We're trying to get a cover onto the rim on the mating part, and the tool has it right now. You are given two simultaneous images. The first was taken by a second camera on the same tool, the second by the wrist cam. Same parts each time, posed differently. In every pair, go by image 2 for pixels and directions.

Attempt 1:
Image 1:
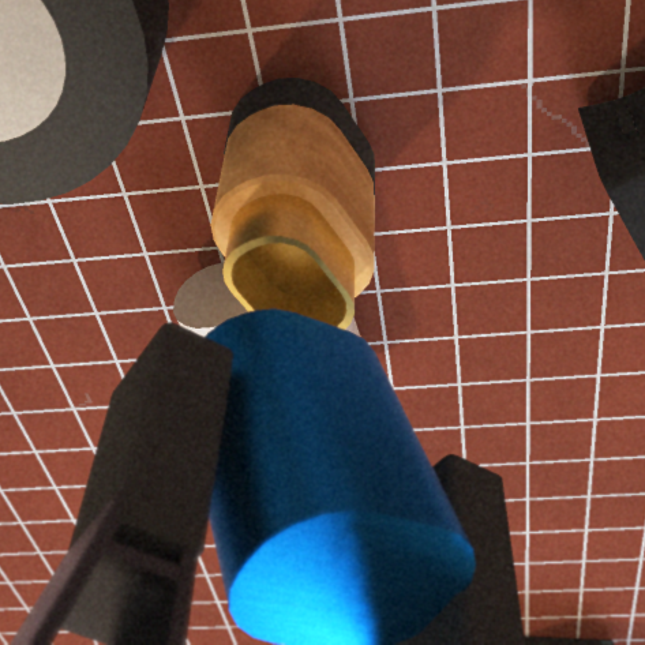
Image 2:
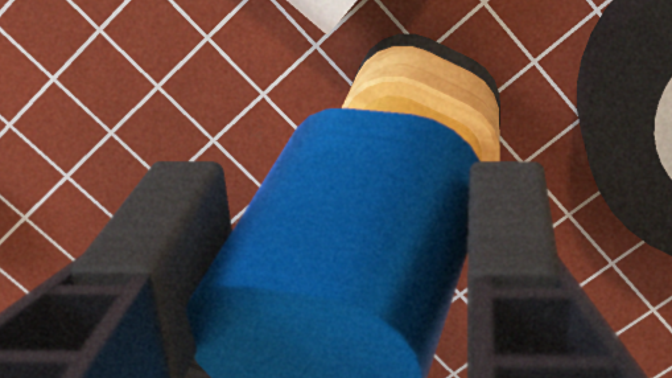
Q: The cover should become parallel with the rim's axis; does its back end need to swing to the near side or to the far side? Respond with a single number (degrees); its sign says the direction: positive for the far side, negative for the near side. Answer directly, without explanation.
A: -17.2

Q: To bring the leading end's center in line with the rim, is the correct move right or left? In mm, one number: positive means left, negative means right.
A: -3.2

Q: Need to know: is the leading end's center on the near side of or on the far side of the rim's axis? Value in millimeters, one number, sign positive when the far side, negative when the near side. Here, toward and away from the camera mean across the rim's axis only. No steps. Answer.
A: -3.5

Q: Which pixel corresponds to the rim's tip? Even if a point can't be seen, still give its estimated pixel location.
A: (412, 171)

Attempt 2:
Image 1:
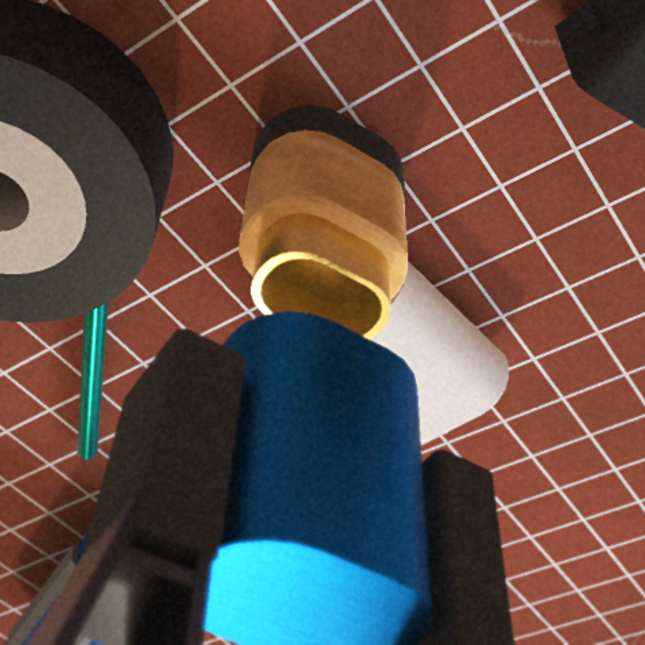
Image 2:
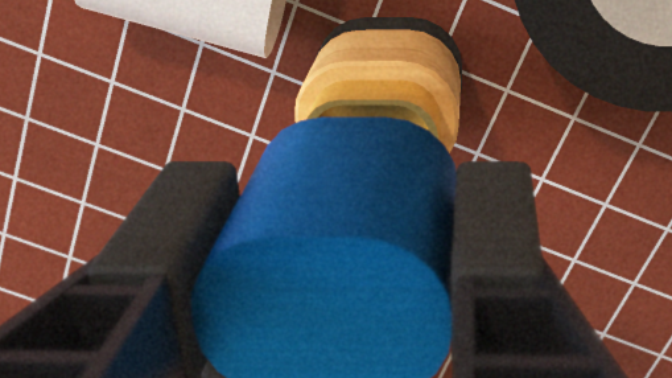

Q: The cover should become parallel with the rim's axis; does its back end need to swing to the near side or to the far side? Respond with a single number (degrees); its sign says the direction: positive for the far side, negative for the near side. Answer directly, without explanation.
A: 0.0

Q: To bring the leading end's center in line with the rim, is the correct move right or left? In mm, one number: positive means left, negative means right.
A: 0.0

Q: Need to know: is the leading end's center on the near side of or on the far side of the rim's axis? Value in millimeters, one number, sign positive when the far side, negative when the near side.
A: 0.0

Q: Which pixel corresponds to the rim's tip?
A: (370, 143)

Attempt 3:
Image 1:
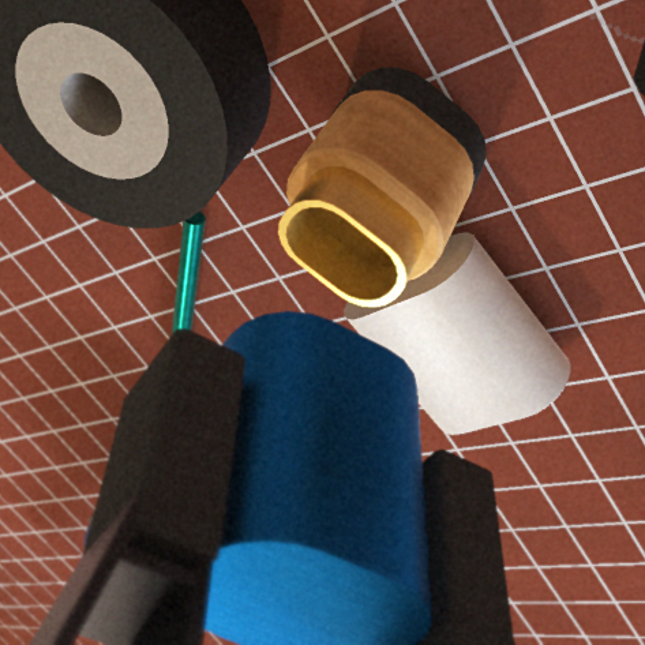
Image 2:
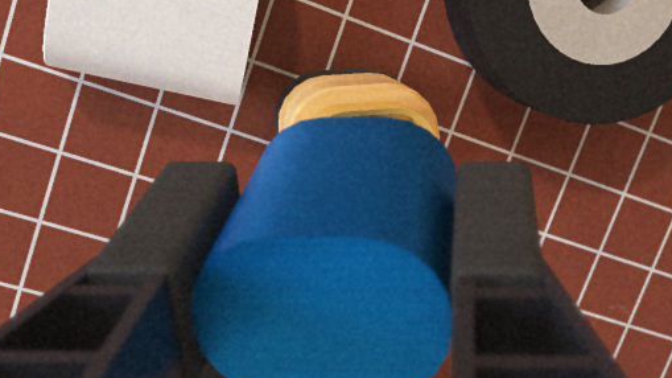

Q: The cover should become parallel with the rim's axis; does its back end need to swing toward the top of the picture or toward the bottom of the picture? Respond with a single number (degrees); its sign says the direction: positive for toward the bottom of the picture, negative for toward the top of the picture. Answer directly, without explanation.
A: -12.1

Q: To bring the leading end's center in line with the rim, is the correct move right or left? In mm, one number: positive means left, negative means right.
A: -5.5

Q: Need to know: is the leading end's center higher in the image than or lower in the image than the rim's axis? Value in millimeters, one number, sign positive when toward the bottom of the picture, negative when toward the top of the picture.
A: +0.3

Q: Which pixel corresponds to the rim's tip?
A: (373, 153)
